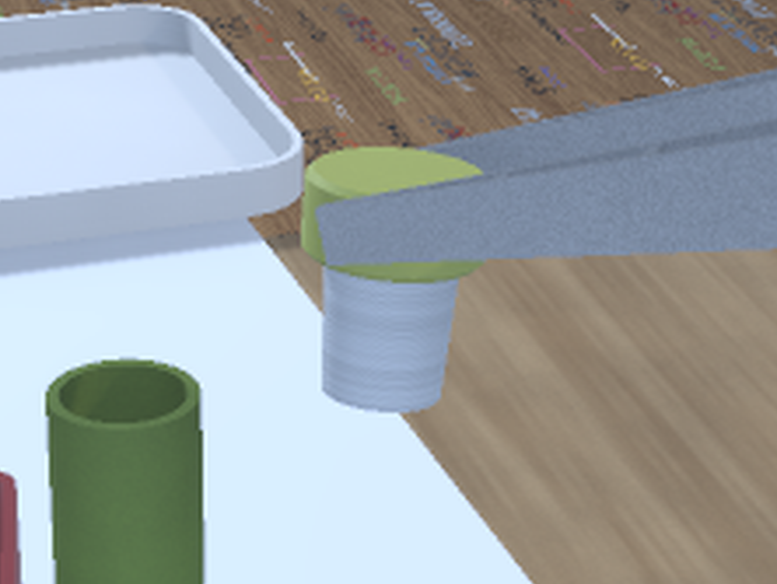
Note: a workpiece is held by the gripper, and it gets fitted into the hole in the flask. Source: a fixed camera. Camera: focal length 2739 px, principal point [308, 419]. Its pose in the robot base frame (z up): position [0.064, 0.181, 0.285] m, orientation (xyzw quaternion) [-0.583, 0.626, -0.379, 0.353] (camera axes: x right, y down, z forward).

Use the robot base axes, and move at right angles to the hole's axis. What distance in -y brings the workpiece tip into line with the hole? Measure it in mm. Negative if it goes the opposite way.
-37
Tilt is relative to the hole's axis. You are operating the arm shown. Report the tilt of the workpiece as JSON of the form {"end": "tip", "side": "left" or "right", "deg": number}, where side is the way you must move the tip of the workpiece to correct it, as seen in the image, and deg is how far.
{"end": "tip", "side": "right", "deg": 4}
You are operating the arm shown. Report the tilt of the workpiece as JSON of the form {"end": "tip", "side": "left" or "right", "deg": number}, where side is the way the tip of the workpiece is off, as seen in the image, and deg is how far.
{"end": "tip", "side": "left", "deg": 4}
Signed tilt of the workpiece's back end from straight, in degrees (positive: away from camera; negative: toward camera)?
+6°
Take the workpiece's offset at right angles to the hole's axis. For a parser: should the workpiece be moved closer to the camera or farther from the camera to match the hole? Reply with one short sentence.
It should be moved farther from the camera.
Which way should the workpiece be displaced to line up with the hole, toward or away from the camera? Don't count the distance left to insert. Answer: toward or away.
away
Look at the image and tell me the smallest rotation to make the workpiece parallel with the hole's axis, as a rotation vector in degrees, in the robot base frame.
[-5, -5, 0]
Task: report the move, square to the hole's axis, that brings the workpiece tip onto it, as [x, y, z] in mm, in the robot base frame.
[14.7, 36.9, 0.0]
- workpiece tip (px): [380, 390]
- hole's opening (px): [123, 393]
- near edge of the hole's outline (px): [121, 423]
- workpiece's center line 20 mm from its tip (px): [392, 258]
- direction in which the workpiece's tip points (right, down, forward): [-0.07, 0.93, 0.37]
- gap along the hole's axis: 7 mm
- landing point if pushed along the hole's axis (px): [380, 431]
